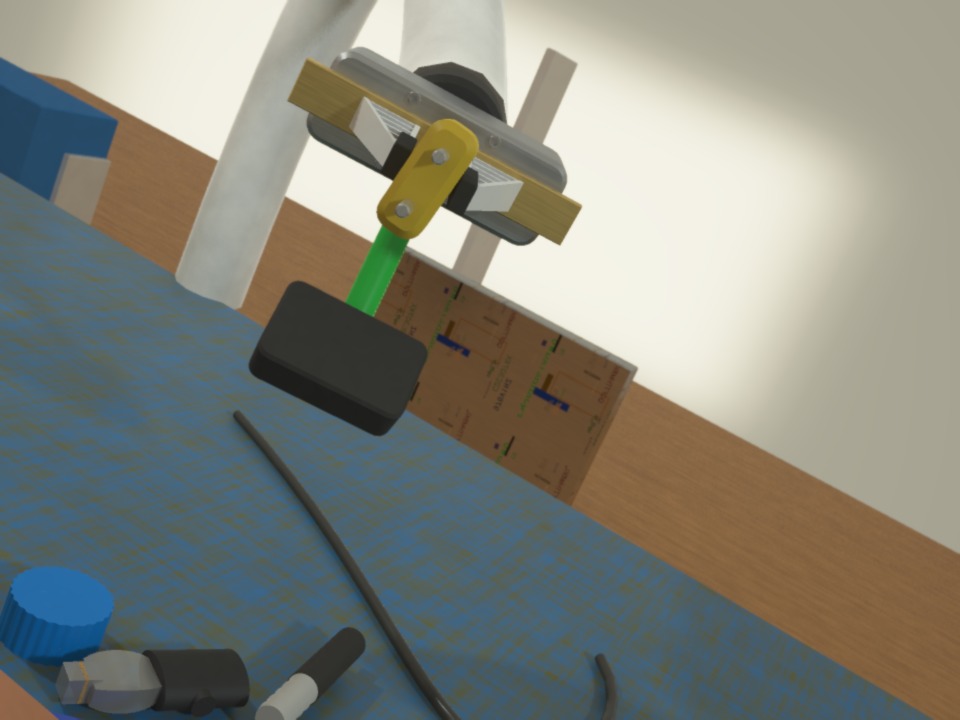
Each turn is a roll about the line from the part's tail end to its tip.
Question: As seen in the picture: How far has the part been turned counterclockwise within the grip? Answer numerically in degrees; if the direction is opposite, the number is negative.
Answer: -7

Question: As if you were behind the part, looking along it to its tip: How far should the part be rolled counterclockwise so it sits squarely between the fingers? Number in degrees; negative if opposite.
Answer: -7

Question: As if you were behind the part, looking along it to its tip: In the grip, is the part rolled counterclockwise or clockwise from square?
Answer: Counterclockwise
